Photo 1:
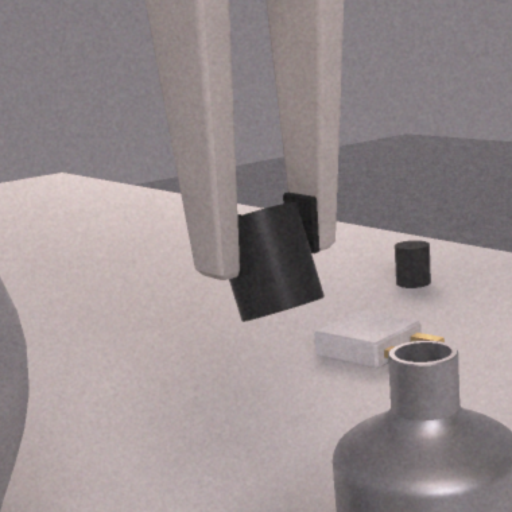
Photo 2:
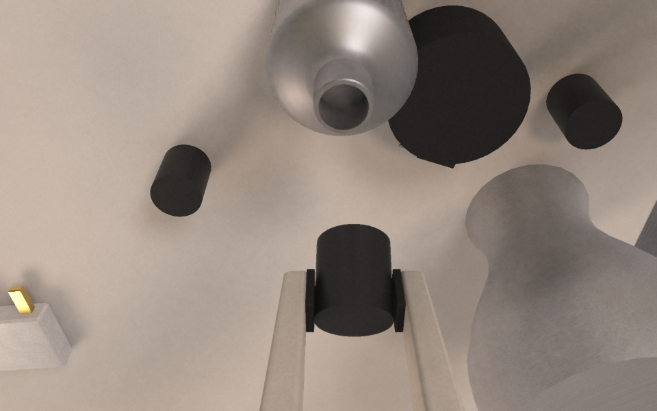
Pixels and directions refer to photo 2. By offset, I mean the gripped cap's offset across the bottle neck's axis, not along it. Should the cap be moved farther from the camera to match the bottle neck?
No
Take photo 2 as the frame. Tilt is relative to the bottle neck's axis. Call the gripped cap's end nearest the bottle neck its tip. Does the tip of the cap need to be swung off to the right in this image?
No.
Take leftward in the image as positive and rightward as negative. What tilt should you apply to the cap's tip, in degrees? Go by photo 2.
2°
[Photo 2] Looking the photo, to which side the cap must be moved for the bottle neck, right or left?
Left
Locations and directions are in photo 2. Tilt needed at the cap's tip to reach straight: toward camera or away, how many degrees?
Away, 19°
